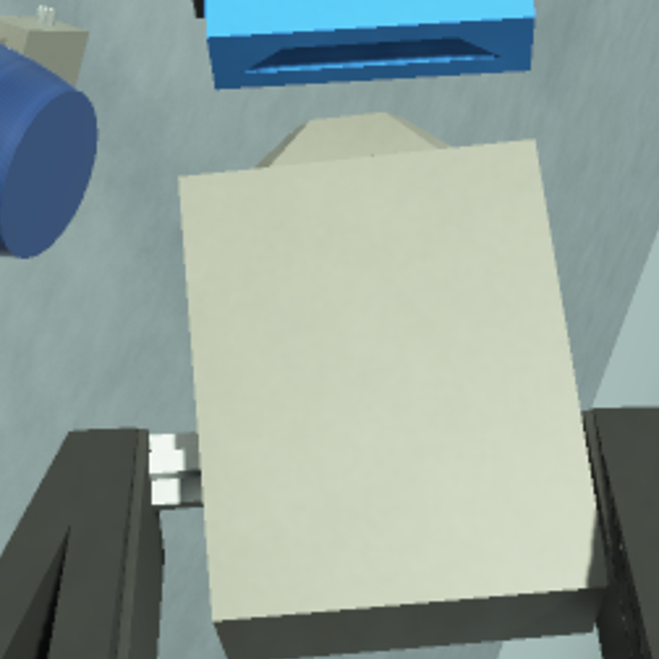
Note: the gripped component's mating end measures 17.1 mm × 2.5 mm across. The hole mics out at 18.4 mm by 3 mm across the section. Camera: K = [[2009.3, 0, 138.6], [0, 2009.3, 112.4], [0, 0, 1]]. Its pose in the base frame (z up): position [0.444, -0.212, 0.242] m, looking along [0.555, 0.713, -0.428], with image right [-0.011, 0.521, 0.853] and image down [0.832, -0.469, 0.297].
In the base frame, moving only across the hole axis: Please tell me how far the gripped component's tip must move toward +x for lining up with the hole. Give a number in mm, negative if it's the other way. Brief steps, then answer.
Move to the right ≈ 1.8 mm, along [-0.12, 0.47, 0.88]
Move away from the viewer ≈ -4.4 mm, along [0.89, 0.44, -0.11]
x: 1.8 × -0.12 + -4.4 × 0.89 = -4.1 mm
Answer: -4.1
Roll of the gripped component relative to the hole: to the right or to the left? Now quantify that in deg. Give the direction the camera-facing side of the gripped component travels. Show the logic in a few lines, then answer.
Across its tip, its midline runs from (296, 125) to (399, 113)
Matched to the hole, that would run from (296, 125) to (399, 113)
So it's rolled about 0°
Answer: 0°
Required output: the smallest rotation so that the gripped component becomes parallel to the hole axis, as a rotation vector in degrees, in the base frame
[3, 0, -4]
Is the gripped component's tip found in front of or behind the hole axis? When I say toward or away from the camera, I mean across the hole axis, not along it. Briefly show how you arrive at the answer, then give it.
Tip at (348, 119), hole at (370, 54)
Gap along the axis ≈ 2.6 mm
Pushed straight in, it lands at (346, 88)
Its miss has a component of 32.5 px away from the viewer
Scale that way ≈ 7.4 px/mm
Offset = 32.5 / 7.4 = 4.4 mm
Answer: behind
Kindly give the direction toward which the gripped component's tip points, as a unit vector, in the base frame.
[-0.49, 0.71, -0.51]
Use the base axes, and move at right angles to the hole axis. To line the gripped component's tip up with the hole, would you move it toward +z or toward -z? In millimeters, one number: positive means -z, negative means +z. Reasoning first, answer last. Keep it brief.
Move to the right ≈ 1.8 mm, along [-0.12, 0.47, 0.88]
Move away from the viewer ≈ -4.4 mm, along [0.89, 0.44, -0.11]
z: 1.8 × 0.88 + -4.4 × -0.11 = 2.1 mm
Answer: -2.1
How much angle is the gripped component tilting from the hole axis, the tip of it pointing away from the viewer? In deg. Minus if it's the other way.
-4
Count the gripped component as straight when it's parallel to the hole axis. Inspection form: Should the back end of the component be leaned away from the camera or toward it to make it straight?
The back end should be leaned 4° toward the camera.
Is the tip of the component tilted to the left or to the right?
The tip is tilted to the left.
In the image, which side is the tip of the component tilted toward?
Left
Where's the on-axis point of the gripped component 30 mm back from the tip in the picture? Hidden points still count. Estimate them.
(398, 534)
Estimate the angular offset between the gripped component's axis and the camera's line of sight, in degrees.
64°
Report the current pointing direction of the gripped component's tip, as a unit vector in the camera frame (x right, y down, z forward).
[-0.06, -0.89, 0.46]
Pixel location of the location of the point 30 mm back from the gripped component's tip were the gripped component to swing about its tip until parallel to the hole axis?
(370, 526)
